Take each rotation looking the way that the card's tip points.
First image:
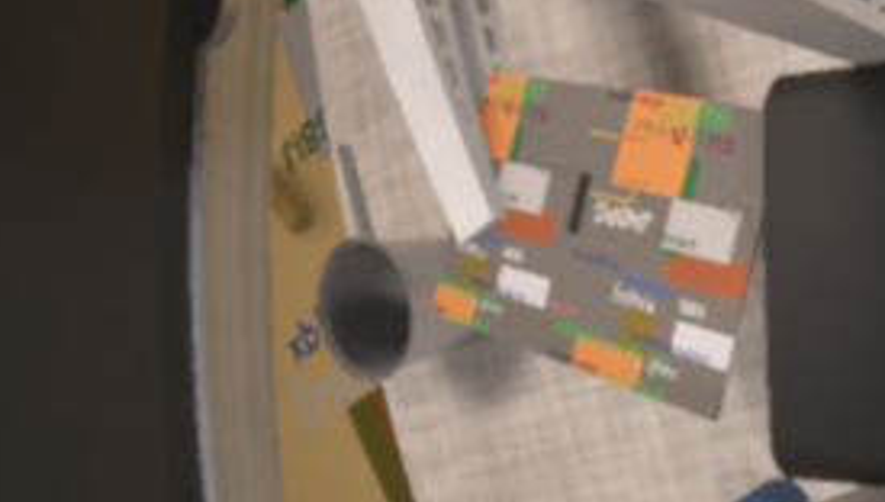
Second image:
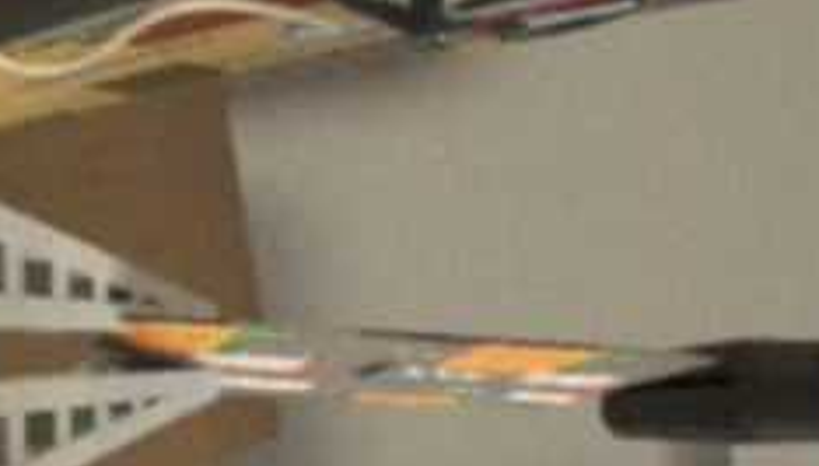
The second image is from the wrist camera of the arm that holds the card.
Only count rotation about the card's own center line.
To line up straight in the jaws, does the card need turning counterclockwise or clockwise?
clockwise
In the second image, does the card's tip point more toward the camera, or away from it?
away
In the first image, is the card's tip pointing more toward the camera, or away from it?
toward
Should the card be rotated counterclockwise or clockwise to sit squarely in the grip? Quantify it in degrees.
10 degrees clockwise
